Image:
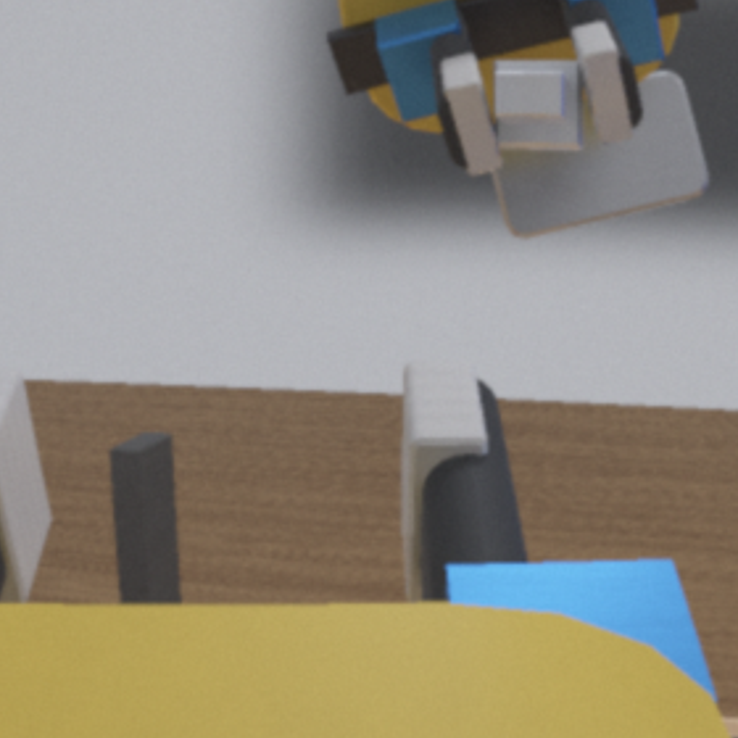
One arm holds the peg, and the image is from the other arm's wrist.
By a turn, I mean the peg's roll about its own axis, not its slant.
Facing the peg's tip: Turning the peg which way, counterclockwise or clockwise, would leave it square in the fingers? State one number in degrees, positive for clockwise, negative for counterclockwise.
-15
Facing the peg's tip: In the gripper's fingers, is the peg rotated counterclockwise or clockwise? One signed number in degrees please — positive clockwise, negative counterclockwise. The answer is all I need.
+15
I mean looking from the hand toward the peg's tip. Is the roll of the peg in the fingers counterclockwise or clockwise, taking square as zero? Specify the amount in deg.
15 degrees counterclockwise
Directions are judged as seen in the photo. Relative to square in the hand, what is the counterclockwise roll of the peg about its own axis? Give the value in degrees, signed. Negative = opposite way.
-15
